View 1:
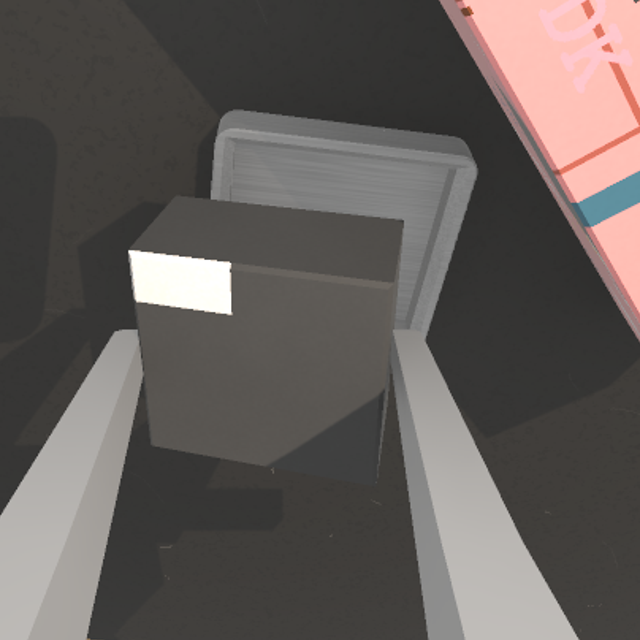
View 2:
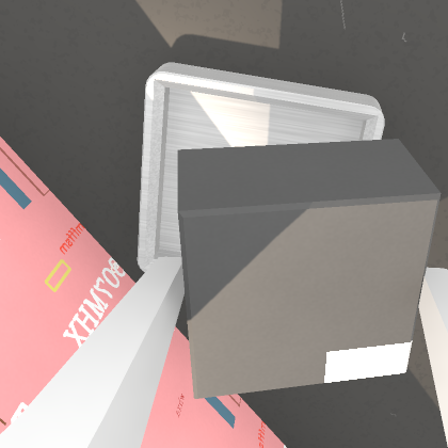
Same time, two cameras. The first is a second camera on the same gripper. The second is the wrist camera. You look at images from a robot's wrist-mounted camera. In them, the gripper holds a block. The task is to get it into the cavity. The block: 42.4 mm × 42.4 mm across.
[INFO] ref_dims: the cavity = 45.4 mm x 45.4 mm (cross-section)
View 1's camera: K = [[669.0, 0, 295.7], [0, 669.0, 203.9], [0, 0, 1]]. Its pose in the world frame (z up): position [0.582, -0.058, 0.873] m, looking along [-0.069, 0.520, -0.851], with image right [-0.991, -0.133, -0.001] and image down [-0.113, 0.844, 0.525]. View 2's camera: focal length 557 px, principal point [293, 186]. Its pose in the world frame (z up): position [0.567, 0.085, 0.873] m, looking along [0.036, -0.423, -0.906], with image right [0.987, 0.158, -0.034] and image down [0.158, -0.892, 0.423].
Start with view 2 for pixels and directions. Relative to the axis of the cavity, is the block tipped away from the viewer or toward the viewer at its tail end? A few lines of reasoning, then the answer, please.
Leading end at [288, 233]
20 mm back along its center line: [306, 297]
If it were straight, that would be at [283, 290]
The difference has a component of 6.0 px away from the viewer
At about 4.64 px/mm, that's 6.0 / 4.64 = 1.3 mm
Its tail end leans asin(1.3 / 20) = 4° that way, so its leading end points toward the viewer
So: Away
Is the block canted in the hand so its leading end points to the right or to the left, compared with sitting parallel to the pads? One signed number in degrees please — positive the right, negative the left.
-12
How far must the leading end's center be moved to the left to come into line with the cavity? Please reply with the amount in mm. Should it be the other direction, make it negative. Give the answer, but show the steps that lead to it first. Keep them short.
Leading end at [288, 233], cavity at [252, 197]
Gap along the axis ≈ 16.4 mm
Pushed straight in, it lands at [291, 198]
Its miss has a component of 38.1 px to the right
Scale that way ≈ 4.23 px/mm
Offset = 38.1 / 4.23 = 9.0 mm
So: +9.0
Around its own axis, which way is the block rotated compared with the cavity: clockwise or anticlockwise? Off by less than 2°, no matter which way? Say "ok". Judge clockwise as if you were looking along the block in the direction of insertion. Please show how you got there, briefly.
Across its leading end, its midline runs from [188, 241] to [381, 226]
Matched to the cavity, that would run from [189, 230] to [379, 236]
So it's rolled about 8° anticlockwise
So: Anticlockwise
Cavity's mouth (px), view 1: [329, 252]
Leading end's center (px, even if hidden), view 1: [286, 302]
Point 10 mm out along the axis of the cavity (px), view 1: [331, 281]
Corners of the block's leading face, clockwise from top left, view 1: [181, 197], [399, 221], [384, 398], [194, 368]
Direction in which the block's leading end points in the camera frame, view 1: [0.21, -0.43, 0.88]
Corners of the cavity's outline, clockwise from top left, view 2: [162, 89], [367, 123], [329, 290], [152, 263]
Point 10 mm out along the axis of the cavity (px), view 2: [248, 217]
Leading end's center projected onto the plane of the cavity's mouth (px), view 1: [287, 253]
